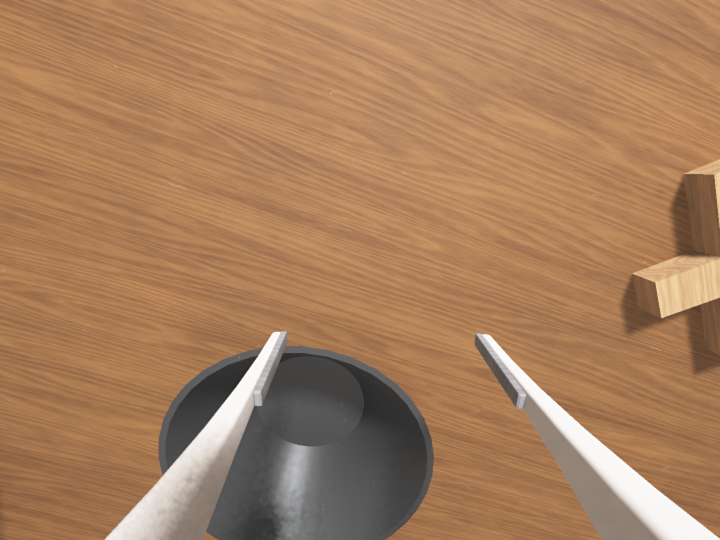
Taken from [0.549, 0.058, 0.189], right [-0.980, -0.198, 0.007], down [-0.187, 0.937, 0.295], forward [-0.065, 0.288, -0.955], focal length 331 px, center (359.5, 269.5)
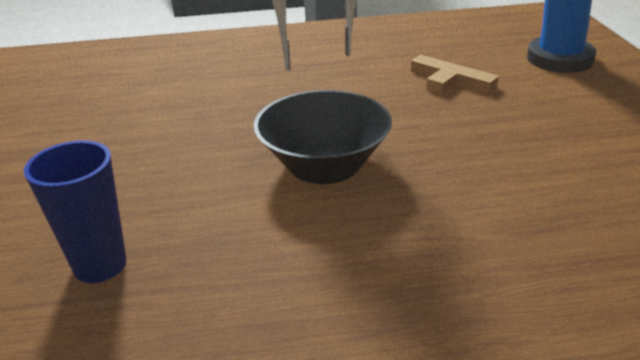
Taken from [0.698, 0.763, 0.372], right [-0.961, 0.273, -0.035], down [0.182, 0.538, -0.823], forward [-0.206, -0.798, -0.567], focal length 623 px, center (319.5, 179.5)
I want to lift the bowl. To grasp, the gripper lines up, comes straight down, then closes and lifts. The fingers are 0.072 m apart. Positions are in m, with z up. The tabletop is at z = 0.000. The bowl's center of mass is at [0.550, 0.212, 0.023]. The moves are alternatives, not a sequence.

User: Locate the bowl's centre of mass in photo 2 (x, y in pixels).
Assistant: [323, 145]

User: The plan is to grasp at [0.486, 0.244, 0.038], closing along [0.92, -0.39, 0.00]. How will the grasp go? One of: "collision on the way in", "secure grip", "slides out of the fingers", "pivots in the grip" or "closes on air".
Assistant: pivots in the grip

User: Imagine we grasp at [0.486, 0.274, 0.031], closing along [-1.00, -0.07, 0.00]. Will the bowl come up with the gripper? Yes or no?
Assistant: No
